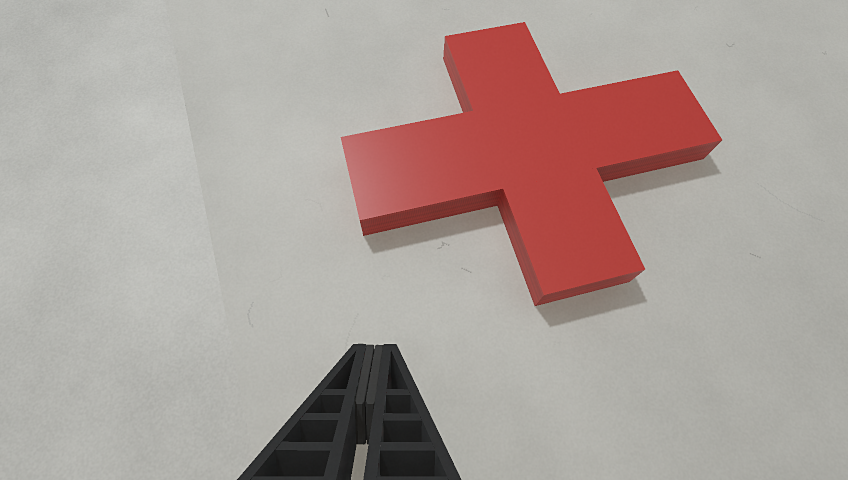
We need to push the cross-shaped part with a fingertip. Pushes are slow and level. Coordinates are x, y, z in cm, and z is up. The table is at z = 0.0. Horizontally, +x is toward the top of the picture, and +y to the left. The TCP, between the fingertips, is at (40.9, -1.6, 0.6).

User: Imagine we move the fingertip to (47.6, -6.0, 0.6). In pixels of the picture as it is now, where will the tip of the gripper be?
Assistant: (527, 145)

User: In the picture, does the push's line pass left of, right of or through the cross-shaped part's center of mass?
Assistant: Through it

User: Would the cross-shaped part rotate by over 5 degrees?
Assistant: No.

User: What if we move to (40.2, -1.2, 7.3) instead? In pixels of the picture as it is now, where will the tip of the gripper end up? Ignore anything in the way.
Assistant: (291, 325)
